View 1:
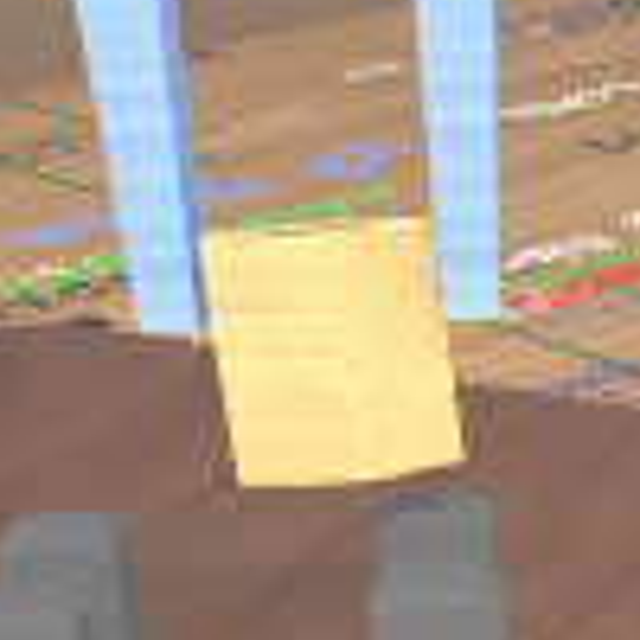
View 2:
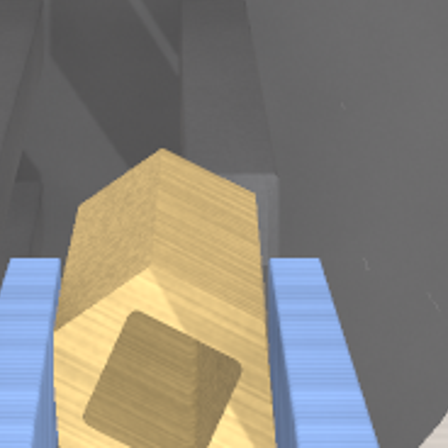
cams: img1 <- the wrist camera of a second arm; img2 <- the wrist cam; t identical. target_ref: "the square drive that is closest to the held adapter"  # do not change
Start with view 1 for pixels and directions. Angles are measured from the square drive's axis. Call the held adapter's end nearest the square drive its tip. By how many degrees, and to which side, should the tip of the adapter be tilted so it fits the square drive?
3° to the left

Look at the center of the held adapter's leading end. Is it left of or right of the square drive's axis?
Left

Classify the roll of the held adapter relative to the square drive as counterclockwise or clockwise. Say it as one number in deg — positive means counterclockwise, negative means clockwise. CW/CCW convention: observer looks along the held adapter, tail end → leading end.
-25

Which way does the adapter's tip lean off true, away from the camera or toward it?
Toward

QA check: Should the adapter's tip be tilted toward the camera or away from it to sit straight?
The tip should be tilted 2° away from the camera.

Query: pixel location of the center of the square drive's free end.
(431, 502)

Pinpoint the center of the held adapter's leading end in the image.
(348, 465)

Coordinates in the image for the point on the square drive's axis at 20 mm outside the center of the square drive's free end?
(412, 306)

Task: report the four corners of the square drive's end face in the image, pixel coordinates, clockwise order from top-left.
(380, 495), (480, 490), (482, 509), (379, 515)

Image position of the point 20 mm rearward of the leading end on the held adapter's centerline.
(318, 266)

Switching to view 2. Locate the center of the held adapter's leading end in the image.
(171, 250)

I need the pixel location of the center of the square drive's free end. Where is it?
(232, 229)

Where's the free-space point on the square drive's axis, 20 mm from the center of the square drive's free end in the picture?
(244, 345)

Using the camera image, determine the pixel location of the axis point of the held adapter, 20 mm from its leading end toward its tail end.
(163, 367)

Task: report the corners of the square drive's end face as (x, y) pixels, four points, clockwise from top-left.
(192, 189), (272, 189), (272, 269), (192, 269)

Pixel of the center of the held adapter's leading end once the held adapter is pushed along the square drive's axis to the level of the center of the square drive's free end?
(171, 229)

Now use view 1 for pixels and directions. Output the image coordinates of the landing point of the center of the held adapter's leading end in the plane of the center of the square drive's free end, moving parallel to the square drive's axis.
(353, 506)

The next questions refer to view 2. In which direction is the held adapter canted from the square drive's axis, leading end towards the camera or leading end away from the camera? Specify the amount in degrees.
Away, 2 deg

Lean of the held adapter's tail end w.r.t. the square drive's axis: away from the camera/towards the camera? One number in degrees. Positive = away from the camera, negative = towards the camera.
-2
